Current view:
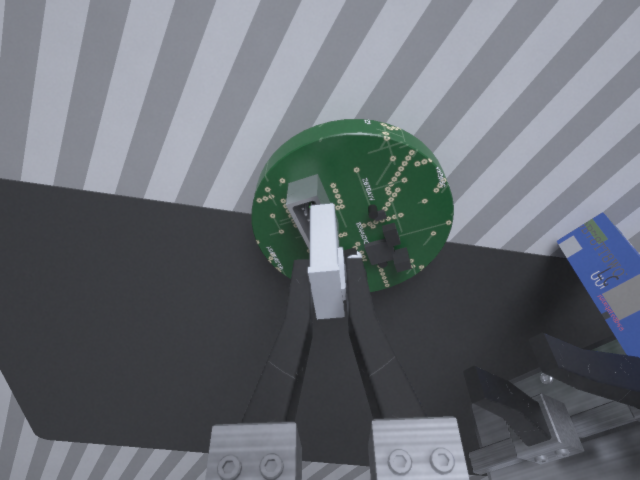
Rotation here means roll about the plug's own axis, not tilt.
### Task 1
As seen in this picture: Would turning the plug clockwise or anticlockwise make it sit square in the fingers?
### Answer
Clockwise
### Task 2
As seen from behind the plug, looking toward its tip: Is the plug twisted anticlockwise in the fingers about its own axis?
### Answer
Yes
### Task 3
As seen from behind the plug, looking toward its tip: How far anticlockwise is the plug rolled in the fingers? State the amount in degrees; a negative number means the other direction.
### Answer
4
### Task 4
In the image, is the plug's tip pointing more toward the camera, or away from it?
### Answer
Away
